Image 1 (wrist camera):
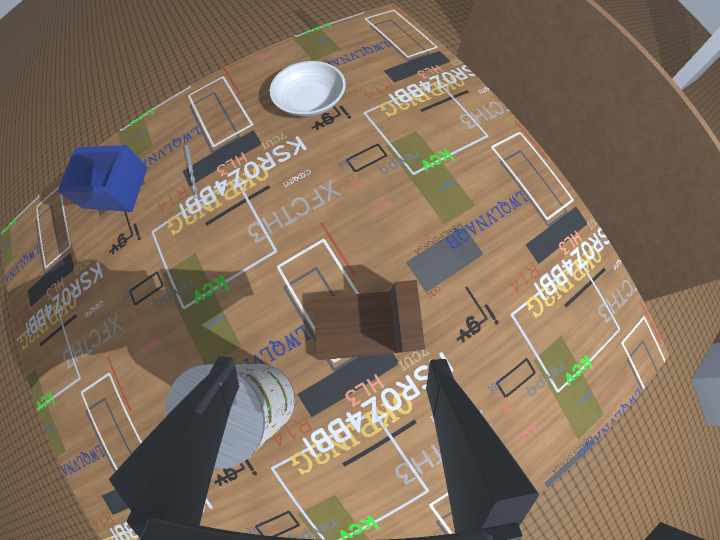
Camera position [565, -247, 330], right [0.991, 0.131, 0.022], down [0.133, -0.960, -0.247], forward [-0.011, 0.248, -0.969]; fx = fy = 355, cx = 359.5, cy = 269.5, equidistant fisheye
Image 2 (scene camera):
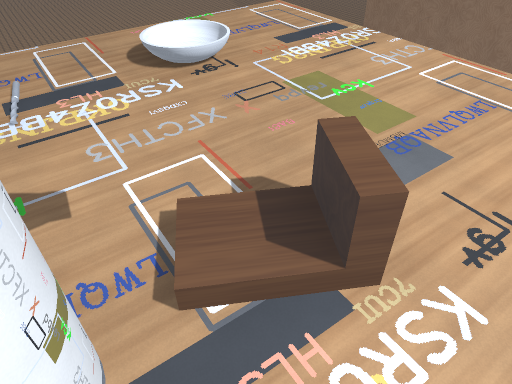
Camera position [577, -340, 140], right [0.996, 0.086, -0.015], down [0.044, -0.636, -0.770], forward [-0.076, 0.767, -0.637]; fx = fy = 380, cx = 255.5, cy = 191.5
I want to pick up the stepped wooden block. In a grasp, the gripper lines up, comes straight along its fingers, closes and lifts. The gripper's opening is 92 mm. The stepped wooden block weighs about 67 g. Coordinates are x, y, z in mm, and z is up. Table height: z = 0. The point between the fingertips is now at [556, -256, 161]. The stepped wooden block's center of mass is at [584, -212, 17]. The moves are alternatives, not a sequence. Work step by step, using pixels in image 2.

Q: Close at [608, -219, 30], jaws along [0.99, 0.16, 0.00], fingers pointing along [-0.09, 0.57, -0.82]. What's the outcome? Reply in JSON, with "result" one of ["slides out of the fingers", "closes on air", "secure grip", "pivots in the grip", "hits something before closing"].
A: Open fingertips: [249, 219] and [464, 206]
Their height above the table: 30 mm
Way in: clear.
The fingers overlap it by 29 mm from their tips.
Width at the pads: 18 mm
Once gripped, the pads press on it head-on.
Weight: about 67 g
Center of mass: [298, 221]
The pads can hold that.
Answer: {"result": "secure grip"}

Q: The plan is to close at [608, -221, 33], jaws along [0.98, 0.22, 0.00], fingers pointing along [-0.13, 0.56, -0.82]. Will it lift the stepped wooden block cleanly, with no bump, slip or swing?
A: Open fingertips: [249, 222] and [463, 199]
Their height above the table: 33 mm
Way in: clear.
The fingers overlap it by 25 mm from their tips.
Width at the pads: 17 mm
Once gripped, the pads press on it head-on.
Weight: about 67 g
Center of mass: [298, 221]
The pads can hold that.
Answer: Yes.

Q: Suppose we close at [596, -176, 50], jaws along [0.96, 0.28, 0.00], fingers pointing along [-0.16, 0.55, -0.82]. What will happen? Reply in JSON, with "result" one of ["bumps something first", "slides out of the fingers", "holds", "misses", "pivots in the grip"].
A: Open fingertips: [233, 130] and [416, 109]
Their height above the table: 50 mm
Way in: clear.
The fingers overlap it by 10 mm from their tips.
Width at the pads: 17 mm
Once gripped, the pads press on it head-on.
Weight: about 67 g
Center of mass: [298, 221]
The pads can hold that.
Answer: {"result": "holds"}
